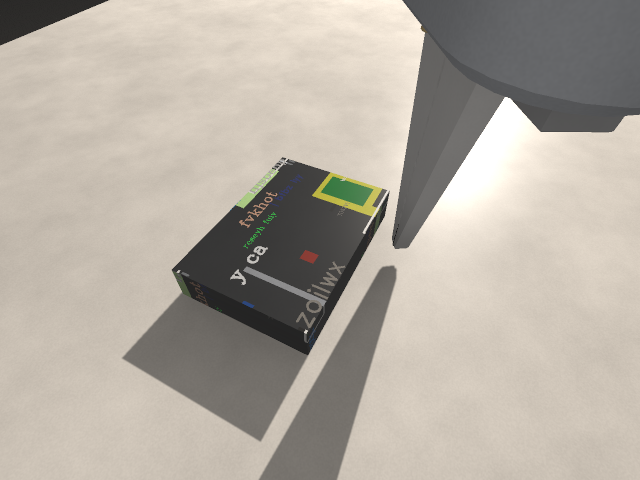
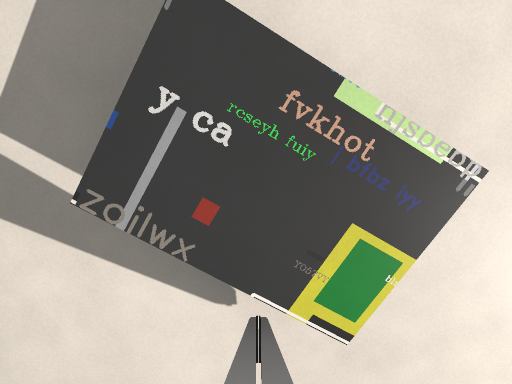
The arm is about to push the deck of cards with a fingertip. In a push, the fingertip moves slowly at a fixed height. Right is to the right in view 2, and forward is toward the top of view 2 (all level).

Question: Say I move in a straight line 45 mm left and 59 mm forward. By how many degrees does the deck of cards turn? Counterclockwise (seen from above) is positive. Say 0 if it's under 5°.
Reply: -15

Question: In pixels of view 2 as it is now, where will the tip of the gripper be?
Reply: (115, 165)
